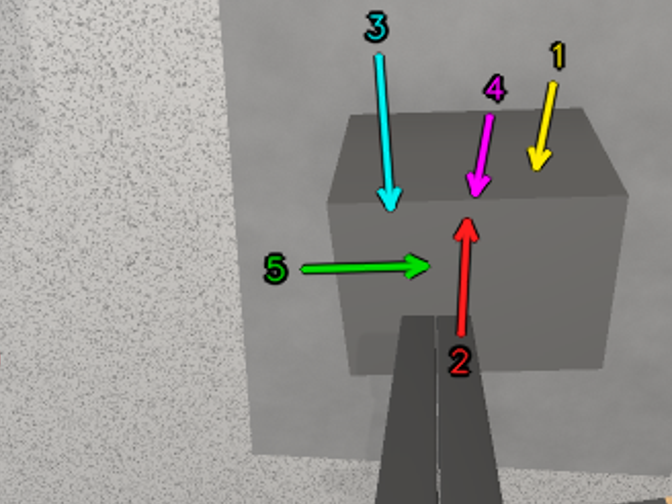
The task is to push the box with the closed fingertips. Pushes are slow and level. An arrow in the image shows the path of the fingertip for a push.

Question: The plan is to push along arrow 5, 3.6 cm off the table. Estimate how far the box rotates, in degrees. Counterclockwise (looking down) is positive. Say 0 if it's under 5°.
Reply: 14
